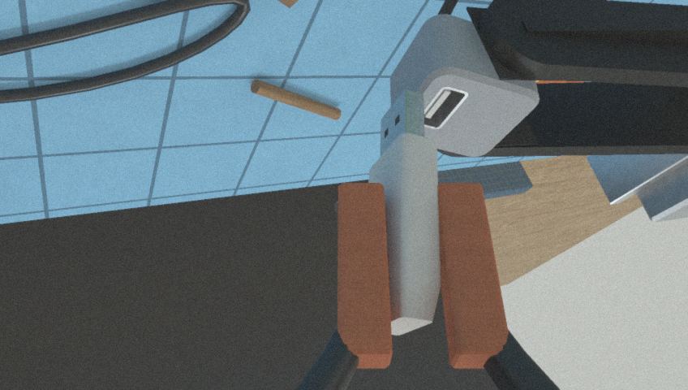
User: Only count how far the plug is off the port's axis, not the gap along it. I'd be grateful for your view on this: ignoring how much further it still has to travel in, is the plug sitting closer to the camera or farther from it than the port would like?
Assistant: closer
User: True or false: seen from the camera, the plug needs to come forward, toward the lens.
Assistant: False
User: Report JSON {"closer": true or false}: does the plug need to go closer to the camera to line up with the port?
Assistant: {"closer": false}
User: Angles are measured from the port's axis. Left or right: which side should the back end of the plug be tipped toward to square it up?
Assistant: Right
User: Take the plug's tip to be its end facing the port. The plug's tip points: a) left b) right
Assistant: b
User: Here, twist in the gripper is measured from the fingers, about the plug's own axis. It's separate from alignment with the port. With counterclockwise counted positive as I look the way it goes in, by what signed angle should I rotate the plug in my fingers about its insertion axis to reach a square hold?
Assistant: 20.8°
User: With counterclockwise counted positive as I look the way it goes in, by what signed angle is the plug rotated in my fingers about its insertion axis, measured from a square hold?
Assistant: -20.8°
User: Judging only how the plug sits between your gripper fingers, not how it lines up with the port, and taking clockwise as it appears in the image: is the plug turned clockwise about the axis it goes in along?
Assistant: Yes
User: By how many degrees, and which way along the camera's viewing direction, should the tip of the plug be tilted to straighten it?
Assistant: 3.9° away from the camera
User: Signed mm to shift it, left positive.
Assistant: -9 mm
